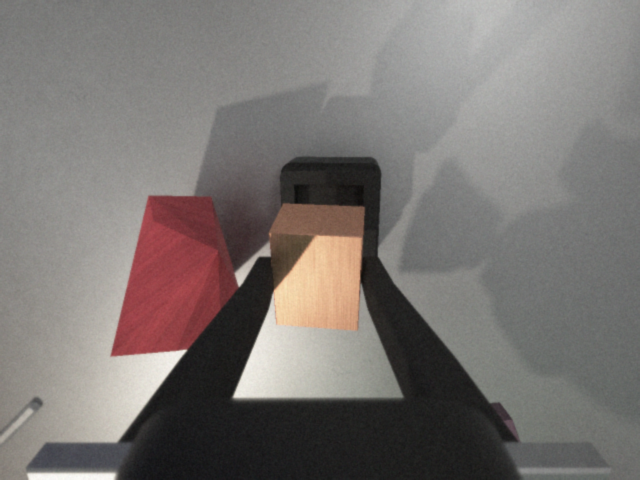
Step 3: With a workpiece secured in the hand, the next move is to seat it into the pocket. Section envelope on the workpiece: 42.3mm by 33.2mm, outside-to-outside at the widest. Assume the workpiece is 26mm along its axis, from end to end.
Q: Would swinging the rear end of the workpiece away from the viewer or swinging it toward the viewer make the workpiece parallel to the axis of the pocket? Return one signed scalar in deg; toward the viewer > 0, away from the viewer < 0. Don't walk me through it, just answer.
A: 11
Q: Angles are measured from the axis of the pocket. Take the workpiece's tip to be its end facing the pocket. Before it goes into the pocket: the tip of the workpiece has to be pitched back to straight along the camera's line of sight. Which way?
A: Away from the lens
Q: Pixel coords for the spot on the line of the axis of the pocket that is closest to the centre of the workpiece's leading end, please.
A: (323, 246)
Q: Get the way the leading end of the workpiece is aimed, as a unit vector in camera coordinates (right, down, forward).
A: [0.12, -0.49, 0.86]
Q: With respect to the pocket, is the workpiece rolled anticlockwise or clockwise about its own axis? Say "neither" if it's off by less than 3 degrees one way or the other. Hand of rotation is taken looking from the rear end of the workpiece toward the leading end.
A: neither
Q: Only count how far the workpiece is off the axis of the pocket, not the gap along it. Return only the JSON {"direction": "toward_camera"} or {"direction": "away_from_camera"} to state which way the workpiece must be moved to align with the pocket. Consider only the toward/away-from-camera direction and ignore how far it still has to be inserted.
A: {"direction": "toward_camera"}
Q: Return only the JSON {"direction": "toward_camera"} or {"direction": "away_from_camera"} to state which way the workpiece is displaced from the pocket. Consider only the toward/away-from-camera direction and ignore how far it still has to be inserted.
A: {"direction": "away_from_camera"}
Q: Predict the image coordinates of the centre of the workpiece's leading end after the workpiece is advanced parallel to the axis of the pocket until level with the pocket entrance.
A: (328, 230)
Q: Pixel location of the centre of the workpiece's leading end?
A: (323, 250)
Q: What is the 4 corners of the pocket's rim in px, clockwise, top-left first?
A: (294, 184), (363, 184), (361, 268), (296, 266)
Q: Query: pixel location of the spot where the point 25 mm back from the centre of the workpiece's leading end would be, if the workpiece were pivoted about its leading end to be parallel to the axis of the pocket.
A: (318, 271)
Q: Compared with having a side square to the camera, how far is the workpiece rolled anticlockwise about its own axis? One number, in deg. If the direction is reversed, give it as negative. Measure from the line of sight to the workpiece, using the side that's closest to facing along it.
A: 11
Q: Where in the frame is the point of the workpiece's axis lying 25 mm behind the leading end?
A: (316, 282)
